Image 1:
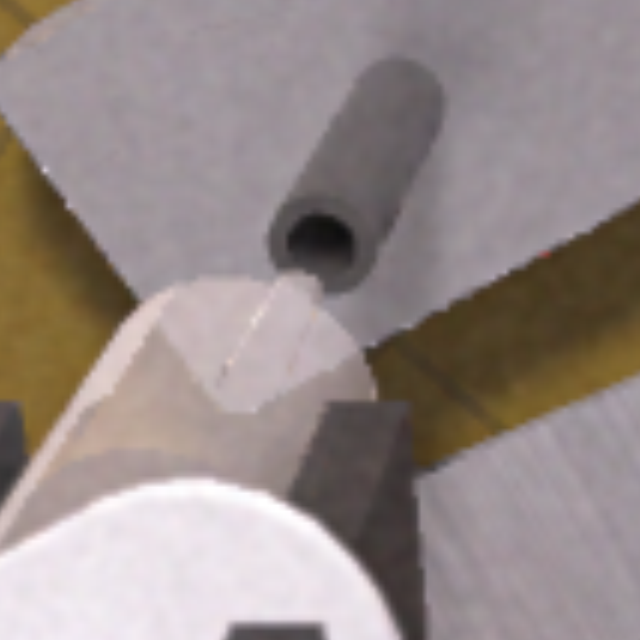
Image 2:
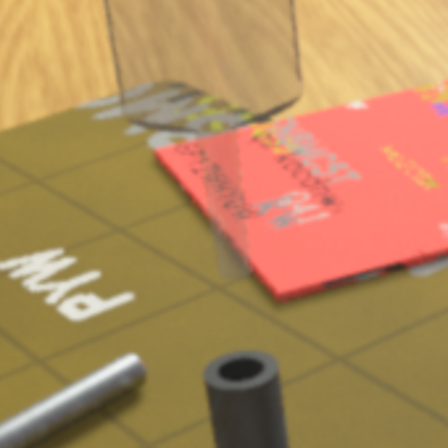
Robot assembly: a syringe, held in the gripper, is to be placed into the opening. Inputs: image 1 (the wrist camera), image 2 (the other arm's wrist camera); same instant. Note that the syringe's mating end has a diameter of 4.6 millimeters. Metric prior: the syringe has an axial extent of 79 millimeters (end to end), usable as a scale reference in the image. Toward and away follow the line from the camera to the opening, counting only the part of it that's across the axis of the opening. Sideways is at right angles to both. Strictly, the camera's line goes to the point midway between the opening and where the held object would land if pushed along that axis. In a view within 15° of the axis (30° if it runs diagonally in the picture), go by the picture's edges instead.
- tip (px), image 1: (298, 292)
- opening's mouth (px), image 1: (321, 245)
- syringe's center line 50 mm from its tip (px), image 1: (132, 615)
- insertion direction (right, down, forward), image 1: [0.01, -0.43, 0.90]
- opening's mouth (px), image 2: (240, 369)
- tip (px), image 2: (235, 272)
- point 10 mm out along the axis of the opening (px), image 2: (229, 293)
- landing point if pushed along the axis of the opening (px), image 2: (248, 365)
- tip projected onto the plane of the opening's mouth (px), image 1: (329, 234)
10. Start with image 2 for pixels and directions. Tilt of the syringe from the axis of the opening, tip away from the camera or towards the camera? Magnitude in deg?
0°
